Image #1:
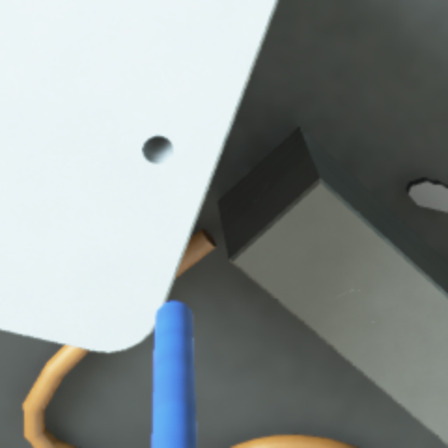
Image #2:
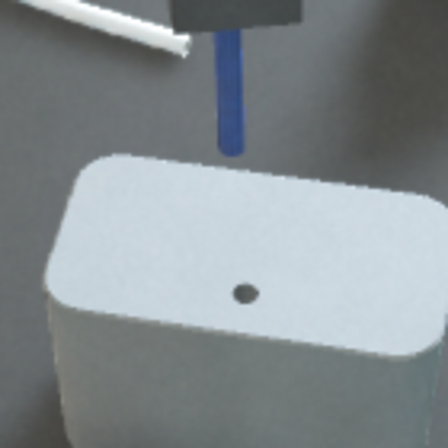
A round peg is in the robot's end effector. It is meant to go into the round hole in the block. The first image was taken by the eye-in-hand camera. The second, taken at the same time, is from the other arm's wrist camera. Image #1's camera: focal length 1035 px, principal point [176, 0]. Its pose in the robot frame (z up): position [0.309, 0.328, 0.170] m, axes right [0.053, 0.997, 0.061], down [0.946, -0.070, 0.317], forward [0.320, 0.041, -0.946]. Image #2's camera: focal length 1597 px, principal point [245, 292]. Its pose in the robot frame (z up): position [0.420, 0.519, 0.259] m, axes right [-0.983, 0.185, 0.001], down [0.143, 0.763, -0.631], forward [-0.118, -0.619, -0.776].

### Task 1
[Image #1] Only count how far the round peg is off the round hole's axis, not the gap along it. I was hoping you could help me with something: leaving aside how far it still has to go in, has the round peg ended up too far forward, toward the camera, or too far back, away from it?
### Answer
back
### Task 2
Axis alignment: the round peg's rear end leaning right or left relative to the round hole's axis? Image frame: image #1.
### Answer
Left
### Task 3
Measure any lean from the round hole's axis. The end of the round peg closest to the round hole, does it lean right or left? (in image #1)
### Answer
It leans right.
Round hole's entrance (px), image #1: [157, 149]
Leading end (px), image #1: [174, 317]
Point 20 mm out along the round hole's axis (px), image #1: [164, 214]
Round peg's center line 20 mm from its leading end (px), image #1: [174, 436]
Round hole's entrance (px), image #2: [245, 293]
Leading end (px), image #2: [231, 147]
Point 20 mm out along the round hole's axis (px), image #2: [245, 224]
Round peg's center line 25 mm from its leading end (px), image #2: [227, 32]
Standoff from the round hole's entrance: 40.3 mm
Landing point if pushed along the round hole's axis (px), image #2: [232, 295]
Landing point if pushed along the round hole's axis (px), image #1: [159, 163]
